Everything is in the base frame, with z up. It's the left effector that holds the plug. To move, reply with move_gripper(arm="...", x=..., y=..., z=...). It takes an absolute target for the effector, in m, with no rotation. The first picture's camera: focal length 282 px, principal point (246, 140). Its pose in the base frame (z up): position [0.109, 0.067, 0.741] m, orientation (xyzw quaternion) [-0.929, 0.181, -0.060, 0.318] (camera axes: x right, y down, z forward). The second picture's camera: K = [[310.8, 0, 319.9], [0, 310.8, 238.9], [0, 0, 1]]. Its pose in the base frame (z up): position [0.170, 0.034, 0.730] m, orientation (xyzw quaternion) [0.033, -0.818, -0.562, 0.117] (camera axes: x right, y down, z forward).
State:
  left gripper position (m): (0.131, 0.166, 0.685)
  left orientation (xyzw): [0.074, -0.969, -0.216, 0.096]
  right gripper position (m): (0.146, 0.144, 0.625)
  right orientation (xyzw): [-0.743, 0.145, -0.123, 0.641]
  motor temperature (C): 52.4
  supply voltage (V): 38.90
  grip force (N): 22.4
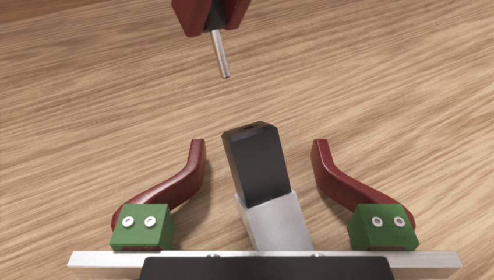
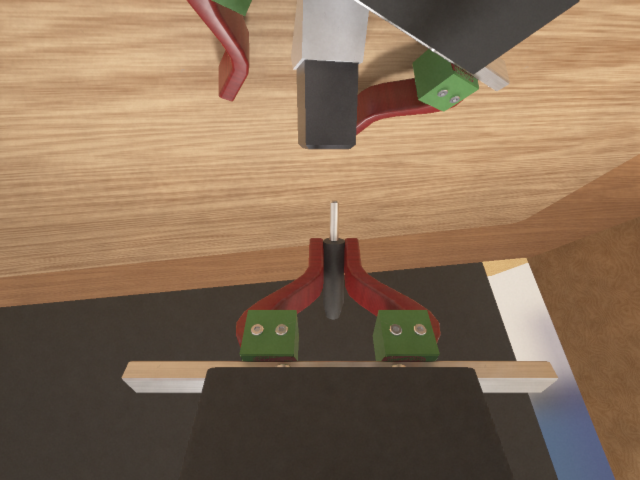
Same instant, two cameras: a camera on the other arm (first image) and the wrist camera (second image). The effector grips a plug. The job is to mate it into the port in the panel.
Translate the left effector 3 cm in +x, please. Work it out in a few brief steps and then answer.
Now at (0.131, 0.166, 0.685)
Move by (0.030, 0.000, 0.000)
x: 0.131 + 0.030 = 0.161
y: 0.166 + 0.000 = 0.166
z: 0.685 + 0.000 = 0.685
=> move_gripper(arm="left", x=0.161, y=0.166, z=0.685)
